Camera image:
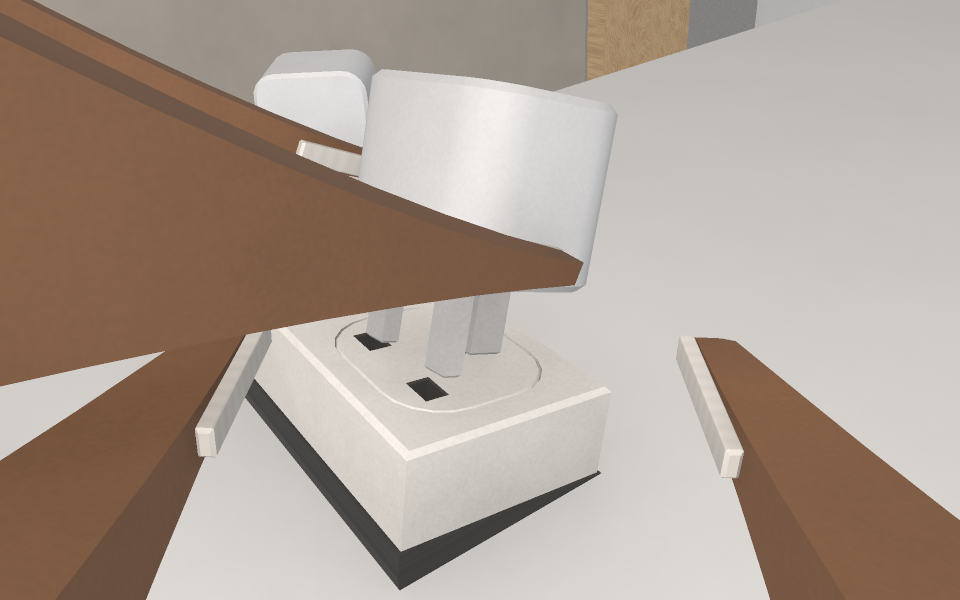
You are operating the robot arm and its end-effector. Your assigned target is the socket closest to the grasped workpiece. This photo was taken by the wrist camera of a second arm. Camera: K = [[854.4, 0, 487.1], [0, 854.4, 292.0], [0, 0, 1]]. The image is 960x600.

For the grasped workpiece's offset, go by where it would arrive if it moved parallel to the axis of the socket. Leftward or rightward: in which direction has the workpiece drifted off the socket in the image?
Rightward
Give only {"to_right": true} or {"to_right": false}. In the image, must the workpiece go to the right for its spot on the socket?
{"to_right": false}
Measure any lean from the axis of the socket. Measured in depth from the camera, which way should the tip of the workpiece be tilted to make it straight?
Away from the camera
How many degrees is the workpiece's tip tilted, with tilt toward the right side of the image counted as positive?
-4°
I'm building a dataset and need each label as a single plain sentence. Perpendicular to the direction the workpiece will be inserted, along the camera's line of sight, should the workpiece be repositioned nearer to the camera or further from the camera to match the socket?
It should be repositioned further from the camera.
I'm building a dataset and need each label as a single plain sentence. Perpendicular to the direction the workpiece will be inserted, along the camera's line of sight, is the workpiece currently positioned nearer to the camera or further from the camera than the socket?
It is positioned nearer to the camera.
